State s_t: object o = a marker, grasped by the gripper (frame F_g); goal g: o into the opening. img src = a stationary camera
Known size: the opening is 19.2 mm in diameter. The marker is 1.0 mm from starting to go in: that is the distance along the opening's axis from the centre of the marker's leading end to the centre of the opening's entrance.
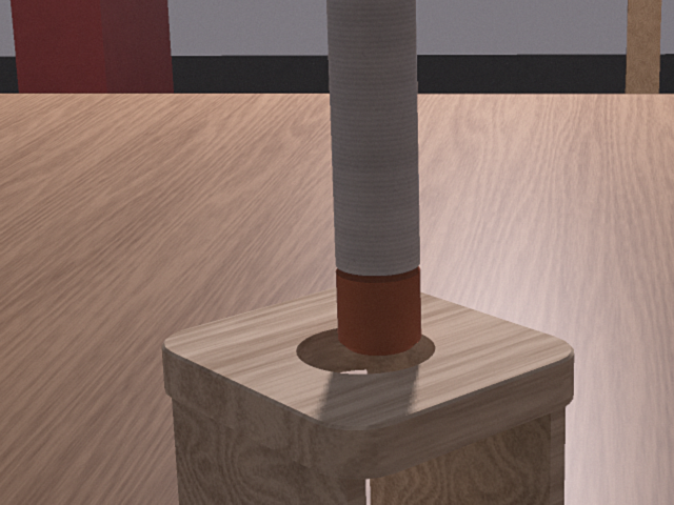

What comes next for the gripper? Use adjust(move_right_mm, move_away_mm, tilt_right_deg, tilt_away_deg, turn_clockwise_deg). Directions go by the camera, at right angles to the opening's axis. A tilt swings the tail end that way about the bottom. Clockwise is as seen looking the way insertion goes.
adjust(-2.0, 0.9, 0, 0, 0)
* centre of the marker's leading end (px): (379,343)
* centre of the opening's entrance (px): (365,348)
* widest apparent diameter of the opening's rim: 139 px
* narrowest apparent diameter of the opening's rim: 49 px
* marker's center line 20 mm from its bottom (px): (376,202)
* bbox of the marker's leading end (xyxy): [345, 331, 414, 355]
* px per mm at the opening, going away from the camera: 2.5
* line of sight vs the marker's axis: 69.6 degrees
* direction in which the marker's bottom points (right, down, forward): [0.03, 0.96, 0.29]
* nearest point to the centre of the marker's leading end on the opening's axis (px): (365,341)
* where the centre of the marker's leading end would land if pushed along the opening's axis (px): (380,350)
